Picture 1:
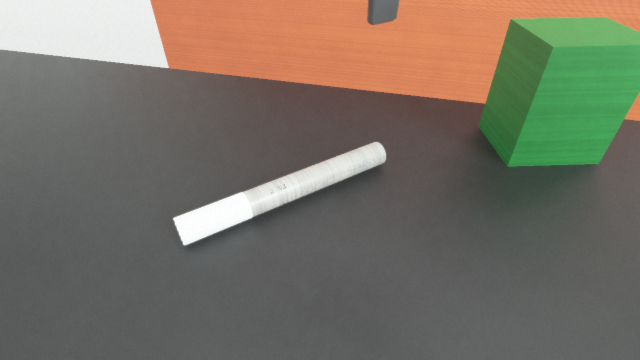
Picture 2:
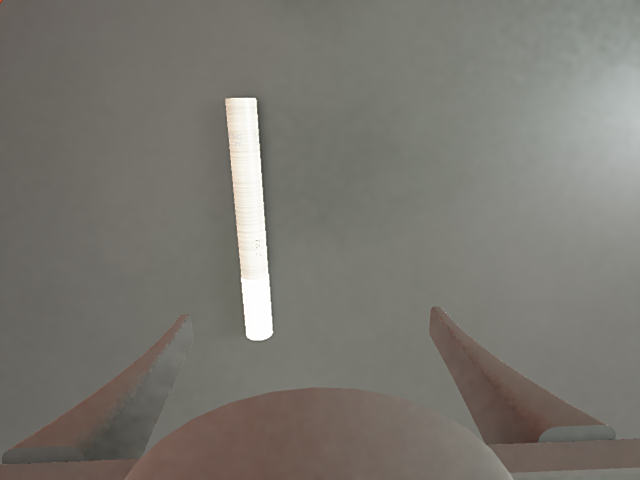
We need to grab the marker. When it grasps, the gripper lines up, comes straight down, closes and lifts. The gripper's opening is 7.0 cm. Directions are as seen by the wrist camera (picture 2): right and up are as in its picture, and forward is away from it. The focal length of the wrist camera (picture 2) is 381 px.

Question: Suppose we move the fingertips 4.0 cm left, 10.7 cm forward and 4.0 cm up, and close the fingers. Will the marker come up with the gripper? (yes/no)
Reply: yes

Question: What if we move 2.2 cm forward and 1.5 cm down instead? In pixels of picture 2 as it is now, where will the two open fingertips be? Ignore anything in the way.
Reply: (213, 356) and (412, 350)

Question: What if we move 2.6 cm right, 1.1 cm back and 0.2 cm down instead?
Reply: (277, 343) and (540, 335)

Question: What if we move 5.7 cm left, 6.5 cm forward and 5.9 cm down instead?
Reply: (116, 422) and (268, 416)

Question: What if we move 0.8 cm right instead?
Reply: (219, 327) and (456, 320)

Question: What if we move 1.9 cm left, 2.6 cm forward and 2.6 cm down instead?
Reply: (163, 383) and (356, 377)

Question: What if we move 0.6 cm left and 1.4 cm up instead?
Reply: (172, 279) and (410, 272)

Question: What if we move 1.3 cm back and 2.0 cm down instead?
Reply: (176, 414) and (443, 404)

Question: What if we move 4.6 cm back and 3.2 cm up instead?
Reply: (103, 204) and (504, 194)
